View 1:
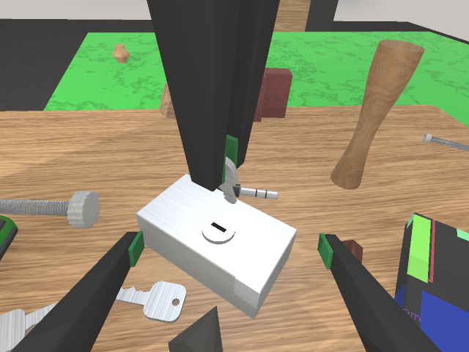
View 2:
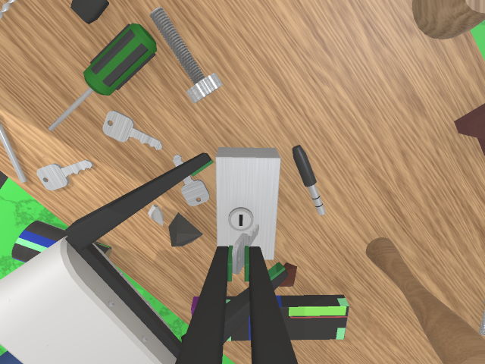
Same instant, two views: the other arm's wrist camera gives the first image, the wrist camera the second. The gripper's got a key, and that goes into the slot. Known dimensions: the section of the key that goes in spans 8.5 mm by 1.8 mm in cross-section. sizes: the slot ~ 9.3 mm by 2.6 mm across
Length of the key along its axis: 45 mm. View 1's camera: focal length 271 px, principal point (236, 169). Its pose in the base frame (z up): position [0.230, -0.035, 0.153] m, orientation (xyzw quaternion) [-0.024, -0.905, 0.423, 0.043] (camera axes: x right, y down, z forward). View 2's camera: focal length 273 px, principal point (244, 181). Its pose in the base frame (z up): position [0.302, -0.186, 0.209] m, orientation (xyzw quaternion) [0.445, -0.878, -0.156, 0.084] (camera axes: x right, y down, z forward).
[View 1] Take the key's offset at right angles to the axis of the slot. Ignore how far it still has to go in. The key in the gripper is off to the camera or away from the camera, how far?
Away from the camera, 10.3 mm.
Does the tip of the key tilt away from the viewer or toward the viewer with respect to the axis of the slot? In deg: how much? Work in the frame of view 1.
17° away
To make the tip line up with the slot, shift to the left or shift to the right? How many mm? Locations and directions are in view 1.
5.9 mm left
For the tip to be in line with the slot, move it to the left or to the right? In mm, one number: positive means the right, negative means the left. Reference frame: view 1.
-5.9
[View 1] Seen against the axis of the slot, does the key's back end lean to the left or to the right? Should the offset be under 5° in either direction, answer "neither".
left
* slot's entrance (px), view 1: (218, 227)
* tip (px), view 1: (230, 201)
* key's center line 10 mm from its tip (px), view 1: (227, 192)
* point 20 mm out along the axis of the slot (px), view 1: (219, 202)
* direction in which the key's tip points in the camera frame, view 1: [0.15, 0.55, 0.82]
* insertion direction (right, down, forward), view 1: [-0.06, 0.77, 0.64]
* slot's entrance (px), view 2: (240, 220)
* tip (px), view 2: (258, 226)
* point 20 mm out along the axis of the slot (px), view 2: (240, 234)
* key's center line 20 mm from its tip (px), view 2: (248, 240)
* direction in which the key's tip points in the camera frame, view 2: [0.34, -0.30, 0.89]
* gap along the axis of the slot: 9.9 mm
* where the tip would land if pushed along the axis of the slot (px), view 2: (257, 219)
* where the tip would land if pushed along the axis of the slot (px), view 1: (229, 213)
